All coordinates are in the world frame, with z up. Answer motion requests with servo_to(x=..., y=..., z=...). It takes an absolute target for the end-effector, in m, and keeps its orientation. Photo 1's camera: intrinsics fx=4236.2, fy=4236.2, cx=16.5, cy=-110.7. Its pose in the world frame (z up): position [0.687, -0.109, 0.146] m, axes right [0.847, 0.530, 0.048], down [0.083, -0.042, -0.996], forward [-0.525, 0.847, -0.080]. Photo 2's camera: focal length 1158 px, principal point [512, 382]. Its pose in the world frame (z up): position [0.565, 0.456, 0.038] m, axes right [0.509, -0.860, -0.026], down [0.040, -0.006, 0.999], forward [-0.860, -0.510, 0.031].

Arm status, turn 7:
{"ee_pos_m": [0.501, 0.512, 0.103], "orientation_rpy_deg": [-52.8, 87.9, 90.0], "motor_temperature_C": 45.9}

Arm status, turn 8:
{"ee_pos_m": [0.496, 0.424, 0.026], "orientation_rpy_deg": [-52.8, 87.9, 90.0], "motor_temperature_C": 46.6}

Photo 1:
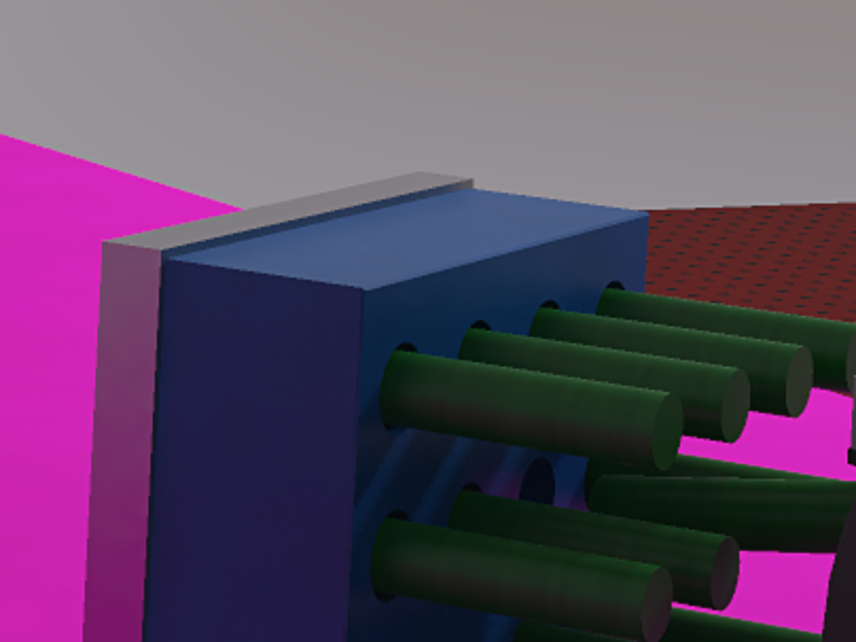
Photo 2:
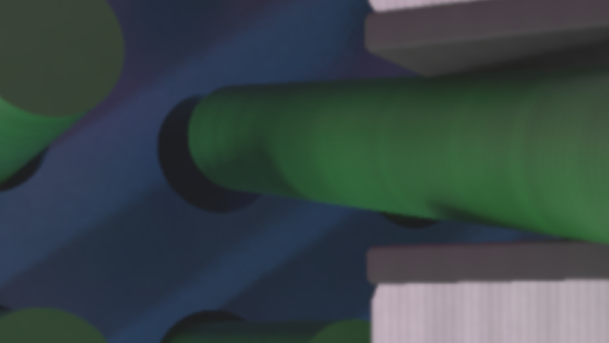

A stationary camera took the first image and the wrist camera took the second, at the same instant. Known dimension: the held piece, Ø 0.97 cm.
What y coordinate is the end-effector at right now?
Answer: 0.424
